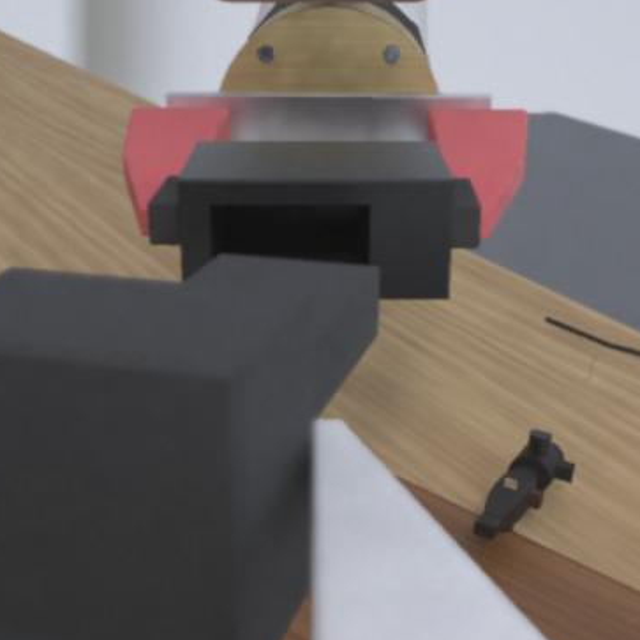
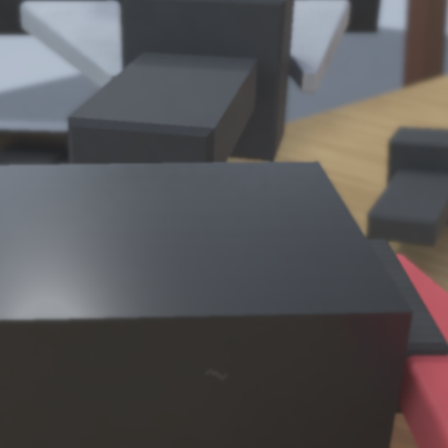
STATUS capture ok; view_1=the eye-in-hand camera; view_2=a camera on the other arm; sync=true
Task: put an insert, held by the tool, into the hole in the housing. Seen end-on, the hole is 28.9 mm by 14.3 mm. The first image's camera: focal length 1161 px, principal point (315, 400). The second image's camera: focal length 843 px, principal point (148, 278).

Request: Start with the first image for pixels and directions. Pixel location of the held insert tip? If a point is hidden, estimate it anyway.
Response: (301, 291)

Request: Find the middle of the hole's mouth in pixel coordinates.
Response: (290, 243)

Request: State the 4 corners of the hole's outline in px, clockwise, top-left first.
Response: (209, 204), (370, 204), (369, 281), (212, 281)

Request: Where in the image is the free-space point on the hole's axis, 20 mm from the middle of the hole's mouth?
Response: (287, 275)

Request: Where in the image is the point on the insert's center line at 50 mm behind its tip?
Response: (176, 417)

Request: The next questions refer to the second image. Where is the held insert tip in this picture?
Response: (137, 155)

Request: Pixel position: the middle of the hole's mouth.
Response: (161, 243)

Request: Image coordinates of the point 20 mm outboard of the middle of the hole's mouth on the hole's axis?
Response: (155, 188)

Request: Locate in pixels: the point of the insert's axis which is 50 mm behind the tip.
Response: (196, 82)

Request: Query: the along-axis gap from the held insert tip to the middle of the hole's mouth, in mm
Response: 32.3 mm

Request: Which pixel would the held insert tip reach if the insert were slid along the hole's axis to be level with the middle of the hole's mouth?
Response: (143, 237)

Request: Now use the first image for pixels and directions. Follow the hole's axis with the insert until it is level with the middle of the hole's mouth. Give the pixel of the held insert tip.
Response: (303, 238)

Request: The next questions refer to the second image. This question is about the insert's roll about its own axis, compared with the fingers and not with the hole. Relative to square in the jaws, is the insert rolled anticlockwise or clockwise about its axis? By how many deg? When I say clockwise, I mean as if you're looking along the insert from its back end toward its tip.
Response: Anticlockwise, 0.1°

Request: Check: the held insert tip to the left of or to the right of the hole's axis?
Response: Left

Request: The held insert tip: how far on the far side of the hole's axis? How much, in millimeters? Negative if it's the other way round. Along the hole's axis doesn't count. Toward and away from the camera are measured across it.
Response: -1.2

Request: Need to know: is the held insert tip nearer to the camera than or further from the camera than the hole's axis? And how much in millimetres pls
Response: Nearer, 1.2 mm

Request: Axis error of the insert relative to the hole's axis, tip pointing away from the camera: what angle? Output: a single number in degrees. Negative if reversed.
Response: -2.0

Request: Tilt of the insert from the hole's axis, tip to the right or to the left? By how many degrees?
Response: Left, 16.4°

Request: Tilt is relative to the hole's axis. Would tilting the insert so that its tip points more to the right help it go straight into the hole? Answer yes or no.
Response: yes

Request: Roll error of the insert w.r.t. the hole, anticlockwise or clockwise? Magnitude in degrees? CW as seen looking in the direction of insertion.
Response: 0.0°
